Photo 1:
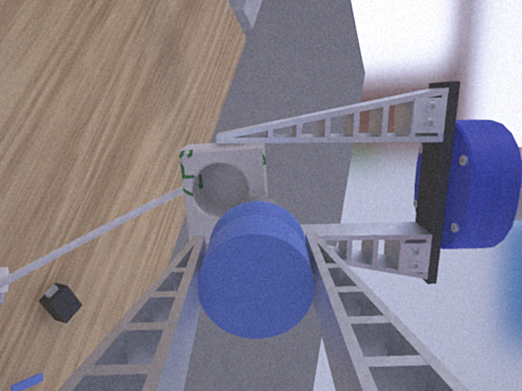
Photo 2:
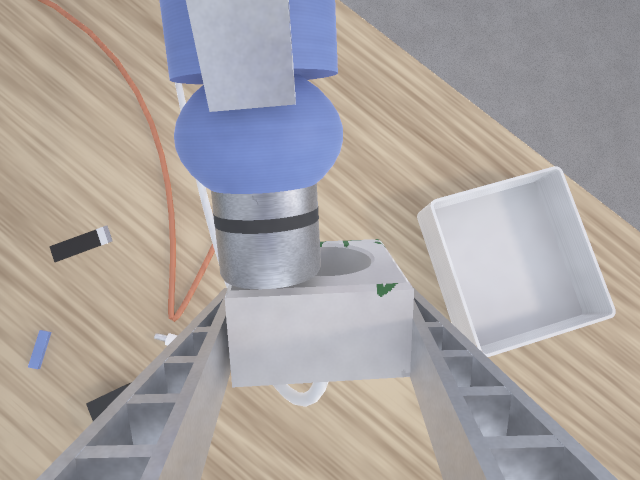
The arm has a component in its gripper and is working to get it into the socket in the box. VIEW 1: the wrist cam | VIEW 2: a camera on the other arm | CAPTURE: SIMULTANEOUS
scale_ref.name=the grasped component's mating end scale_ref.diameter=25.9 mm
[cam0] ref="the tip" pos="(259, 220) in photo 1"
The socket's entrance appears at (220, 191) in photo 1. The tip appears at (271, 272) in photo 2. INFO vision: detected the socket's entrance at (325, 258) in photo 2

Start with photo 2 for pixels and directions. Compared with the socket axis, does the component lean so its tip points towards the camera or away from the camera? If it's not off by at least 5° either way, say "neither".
neither

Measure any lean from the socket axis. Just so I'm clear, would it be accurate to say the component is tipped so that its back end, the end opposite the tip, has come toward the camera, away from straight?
No

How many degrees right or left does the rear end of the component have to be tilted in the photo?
2° right.

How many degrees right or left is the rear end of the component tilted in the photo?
2° left.

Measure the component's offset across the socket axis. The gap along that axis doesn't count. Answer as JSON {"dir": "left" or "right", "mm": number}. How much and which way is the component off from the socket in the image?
{"dir": "left", "mm": 15}

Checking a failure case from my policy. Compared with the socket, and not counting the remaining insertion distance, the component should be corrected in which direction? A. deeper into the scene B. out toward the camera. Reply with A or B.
A
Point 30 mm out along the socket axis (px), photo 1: (214, 208)
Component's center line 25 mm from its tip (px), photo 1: (258, 240)
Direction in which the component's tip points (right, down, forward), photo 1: [0.01, -0.28, 0.96]
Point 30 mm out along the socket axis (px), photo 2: (323, 157)
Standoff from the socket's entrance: 3 mm
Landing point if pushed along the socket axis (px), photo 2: (272, 283)
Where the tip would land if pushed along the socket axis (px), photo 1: (259, 218)
